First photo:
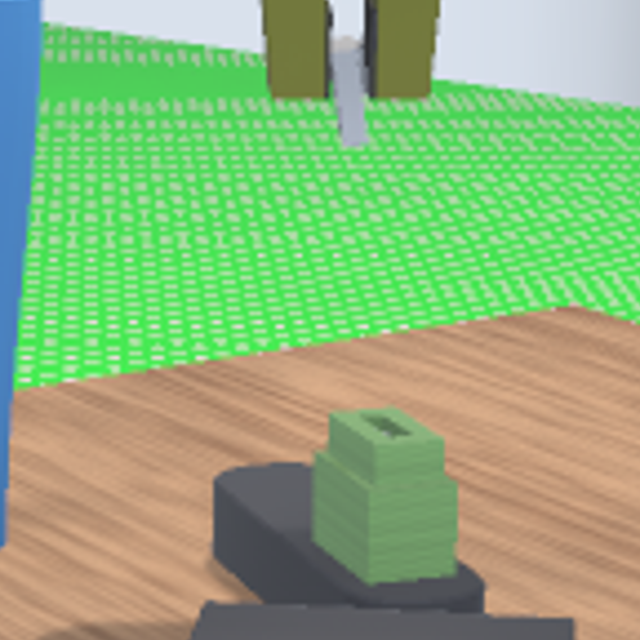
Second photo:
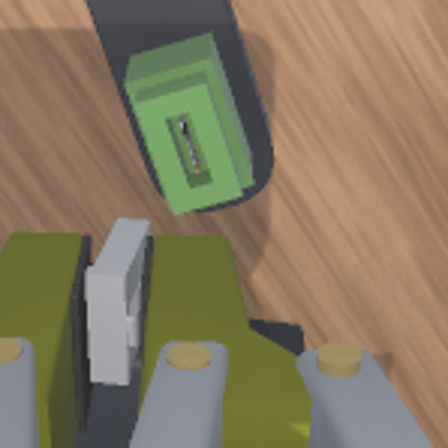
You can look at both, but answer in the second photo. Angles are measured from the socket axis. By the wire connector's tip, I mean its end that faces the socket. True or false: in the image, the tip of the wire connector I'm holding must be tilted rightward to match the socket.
False
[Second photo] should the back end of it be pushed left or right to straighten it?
right
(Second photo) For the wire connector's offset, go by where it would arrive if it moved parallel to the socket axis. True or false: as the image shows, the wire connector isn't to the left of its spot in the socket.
False
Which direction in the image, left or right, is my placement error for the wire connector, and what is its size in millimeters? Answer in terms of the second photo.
Left, 7 mm
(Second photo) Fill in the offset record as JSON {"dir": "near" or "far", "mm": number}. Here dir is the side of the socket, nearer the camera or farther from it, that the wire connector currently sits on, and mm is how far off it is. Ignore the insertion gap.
{"dir": "near", "mm": 4}
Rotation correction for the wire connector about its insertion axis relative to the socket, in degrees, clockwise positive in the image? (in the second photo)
-18
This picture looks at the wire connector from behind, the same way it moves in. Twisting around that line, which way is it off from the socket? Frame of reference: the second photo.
Clockwise.
